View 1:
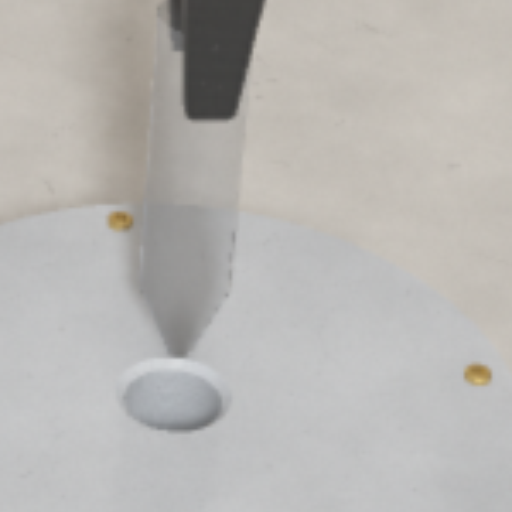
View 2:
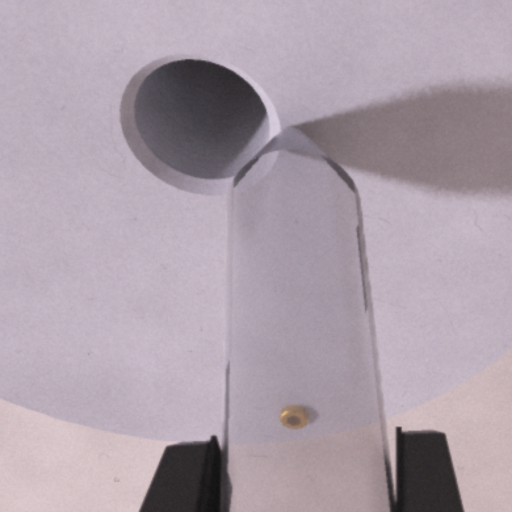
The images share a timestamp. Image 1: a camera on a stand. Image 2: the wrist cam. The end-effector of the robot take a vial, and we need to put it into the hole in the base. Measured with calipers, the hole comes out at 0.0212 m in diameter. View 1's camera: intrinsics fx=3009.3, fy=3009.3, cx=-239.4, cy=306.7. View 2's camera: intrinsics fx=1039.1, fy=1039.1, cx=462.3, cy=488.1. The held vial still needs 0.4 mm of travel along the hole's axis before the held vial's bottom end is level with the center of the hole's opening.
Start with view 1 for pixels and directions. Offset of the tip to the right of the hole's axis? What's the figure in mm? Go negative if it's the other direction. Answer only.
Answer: 0.3

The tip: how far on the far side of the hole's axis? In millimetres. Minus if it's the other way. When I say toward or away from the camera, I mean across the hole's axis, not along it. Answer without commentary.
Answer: 14.1

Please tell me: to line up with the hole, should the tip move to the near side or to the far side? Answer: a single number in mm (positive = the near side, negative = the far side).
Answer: 14.1

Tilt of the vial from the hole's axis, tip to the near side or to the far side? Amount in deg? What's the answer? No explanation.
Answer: 5° to the near side
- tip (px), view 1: [179, 352]
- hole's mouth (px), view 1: [173, 394]
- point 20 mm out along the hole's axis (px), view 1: [180, 321]
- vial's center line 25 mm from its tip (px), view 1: [187, 255]
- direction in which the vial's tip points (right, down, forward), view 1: [0.01, 0.84, 0.55]
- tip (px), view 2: [291, 141]
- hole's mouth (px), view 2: [201, 128]
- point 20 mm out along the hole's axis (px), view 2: [185, 204]
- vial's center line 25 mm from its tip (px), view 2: [295, 237]
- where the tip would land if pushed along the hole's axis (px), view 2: [291, 140]
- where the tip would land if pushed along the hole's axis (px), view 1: [178, 353]
